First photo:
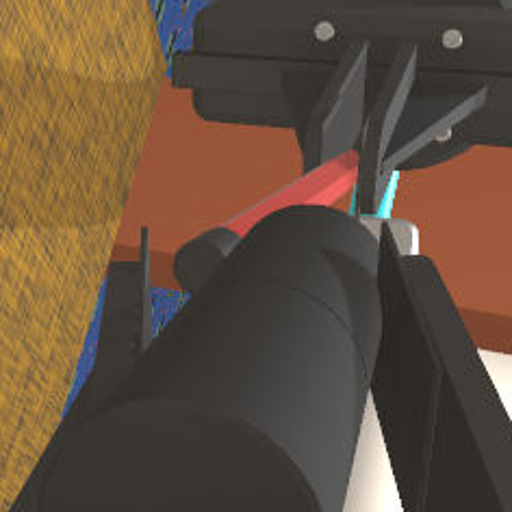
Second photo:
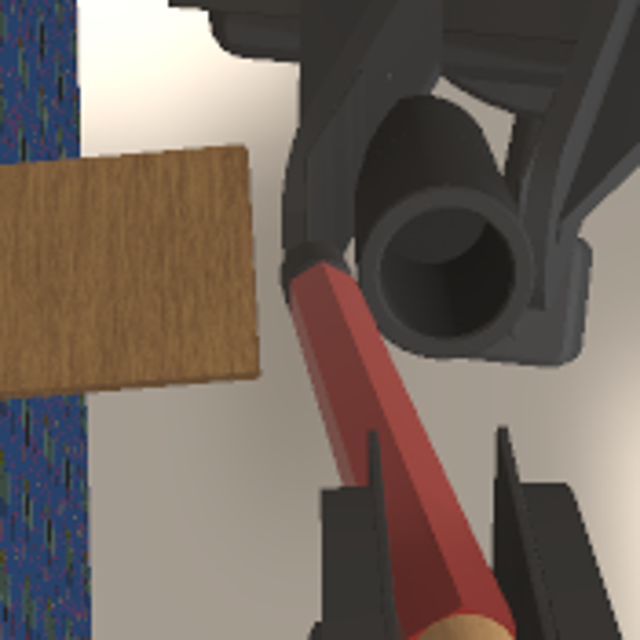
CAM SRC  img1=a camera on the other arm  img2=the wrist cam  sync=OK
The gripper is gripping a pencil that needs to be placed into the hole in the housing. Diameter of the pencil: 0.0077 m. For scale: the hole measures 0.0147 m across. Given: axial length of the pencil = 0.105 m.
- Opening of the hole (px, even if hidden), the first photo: (310, 280)
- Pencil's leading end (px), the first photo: (197, 270)
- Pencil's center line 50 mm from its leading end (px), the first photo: (296, 203)
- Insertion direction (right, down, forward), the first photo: [-0.25, 0.23, -0.94]
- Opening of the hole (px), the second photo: (445, 275)
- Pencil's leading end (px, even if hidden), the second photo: (313, 272)
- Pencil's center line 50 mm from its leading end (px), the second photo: (368, 418)
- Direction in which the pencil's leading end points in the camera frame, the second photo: [-0.09, -0.35, 0.93]
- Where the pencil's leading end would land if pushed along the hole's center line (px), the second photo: (313, 271)
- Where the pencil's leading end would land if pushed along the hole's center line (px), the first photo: (196, 271)
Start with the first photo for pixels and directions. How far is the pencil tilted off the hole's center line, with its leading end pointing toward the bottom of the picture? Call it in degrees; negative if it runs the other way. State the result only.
-1
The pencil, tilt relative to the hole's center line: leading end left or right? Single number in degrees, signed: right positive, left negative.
-6
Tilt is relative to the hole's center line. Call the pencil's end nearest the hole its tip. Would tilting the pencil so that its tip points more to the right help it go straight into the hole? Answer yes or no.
yes
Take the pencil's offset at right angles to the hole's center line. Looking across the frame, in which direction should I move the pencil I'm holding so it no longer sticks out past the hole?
To the right.
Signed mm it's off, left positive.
14.7 mm
